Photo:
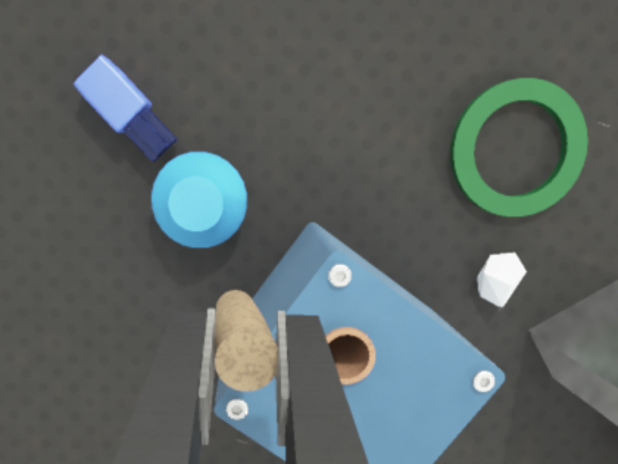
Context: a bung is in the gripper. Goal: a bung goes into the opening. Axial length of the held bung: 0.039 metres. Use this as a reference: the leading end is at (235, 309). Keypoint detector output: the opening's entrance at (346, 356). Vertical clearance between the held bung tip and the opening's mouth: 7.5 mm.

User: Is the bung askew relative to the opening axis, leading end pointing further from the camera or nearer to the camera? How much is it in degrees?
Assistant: nearer, 2°
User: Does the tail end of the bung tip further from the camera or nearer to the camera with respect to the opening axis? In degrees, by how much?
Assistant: further, 2°
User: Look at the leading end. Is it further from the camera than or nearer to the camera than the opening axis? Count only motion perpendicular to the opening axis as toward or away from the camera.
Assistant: nearer
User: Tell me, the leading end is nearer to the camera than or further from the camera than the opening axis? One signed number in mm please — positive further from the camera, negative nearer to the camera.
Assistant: -22.8
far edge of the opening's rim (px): (351, 378)
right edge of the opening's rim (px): (369, 351)
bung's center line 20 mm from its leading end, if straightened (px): (233, 330)
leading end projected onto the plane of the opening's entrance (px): (235, 302)
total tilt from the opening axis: 5°
